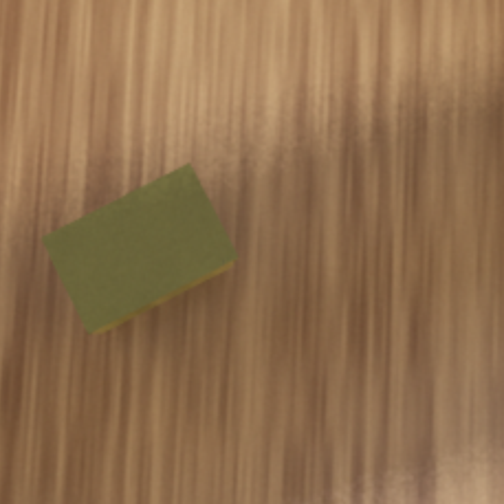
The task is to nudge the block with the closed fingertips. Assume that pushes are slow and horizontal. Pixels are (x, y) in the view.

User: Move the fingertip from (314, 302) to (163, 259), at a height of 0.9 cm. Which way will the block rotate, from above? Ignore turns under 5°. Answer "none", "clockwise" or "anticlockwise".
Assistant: anticlockwise
